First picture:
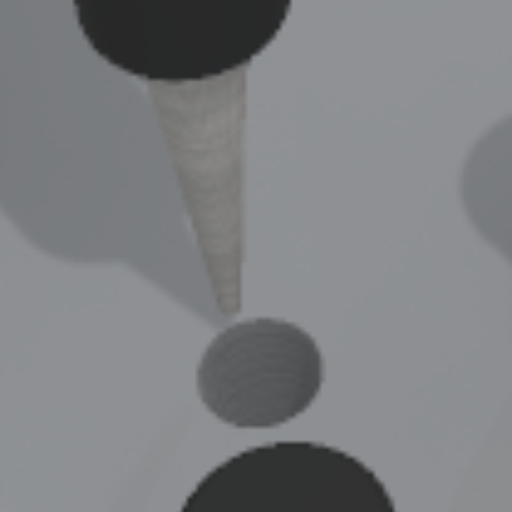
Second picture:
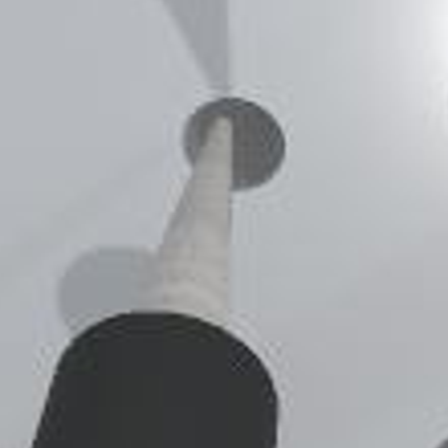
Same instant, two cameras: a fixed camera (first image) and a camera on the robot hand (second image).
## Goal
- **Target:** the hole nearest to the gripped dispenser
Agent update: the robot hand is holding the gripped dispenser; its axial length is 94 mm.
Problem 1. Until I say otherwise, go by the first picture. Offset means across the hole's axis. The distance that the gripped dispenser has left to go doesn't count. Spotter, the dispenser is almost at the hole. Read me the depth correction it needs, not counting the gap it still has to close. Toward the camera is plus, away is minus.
+5 mm
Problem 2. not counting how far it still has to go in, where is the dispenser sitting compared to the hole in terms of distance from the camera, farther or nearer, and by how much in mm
farther, 5 mm
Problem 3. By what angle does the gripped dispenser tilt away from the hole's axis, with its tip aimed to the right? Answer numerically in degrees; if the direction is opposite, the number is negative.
-2
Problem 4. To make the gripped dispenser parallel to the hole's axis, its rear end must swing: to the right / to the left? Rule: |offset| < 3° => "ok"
ok
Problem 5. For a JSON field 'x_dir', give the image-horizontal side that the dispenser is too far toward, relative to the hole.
left
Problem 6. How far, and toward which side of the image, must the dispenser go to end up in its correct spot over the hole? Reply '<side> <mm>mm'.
right 1mm
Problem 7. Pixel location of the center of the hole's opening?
[260, 373]
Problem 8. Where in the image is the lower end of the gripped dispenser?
[230, 306]
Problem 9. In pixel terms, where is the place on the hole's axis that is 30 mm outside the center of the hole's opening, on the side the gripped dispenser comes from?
[224, 212]
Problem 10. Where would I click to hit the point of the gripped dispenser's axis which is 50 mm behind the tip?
[186, 11]
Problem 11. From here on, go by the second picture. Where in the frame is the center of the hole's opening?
[233, 145]
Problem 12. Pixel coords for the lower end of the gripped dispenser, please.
[222, 125]
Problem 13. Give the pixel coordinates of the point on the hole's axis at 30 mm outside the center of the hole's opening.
[196, 276]
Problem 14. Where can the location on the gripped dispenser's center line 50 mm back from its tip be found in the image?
[168, 384]
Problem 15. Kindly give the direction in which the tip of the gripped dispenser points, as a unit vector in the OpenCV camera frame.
[-0.05, -0.44, 0.90]
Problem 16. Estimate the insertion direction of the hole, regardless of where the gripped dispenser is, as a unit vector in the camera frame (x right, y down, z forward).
[-0.01, -0.43, 0.90]
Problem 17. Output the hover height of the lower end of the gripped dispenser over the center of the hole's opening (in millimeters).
5 mm
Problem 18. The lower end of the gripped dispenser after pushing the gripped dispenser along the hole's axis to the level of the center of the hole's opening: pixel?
[228, 105]
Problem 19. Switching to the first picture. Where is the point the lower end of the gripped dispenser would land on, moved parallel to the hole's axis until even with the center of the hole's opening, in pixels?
[236, 334]
